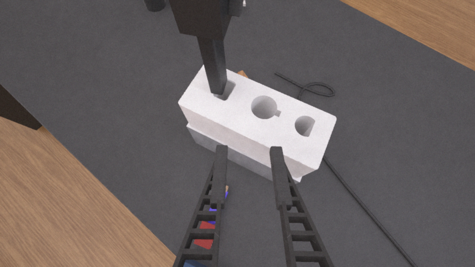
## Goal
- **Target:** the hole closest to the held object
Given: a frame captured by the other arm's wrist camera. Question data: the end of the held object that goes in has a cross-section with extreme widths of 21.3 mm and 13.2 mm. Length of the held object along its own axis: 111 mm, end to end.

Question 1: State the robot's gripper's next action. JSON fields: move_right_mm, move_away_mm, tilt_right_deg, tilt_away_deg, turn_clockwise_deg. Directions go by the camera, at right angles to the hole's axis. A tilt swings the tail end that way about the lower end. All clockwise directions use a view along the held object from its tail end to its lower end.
{"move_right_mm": 5.2, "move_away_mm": -4.3, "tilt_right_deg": 2, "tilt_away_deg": -1, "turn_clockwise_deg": 13}
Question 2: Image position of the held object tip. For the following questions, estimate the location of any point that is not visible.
(219, 86)
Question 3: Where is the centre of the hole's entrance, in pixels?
(224, 89)
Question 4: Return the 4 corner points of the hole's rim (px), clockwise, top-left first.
(223, 78), (236, 83), (225, 101), (212, 95)
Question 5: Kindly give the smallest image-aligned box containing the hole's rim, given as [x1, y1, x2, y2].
[212, 78, 236, 101]
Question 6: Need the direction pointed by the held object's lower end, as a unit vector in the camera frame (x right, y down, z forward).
[0.02, 0.35, 0.94]
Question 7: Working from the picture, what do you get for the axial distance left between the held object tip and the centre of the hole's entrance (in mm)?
0.3
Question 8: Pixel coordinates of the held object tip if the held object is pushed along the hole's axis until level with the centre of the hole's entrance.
(219, 86)
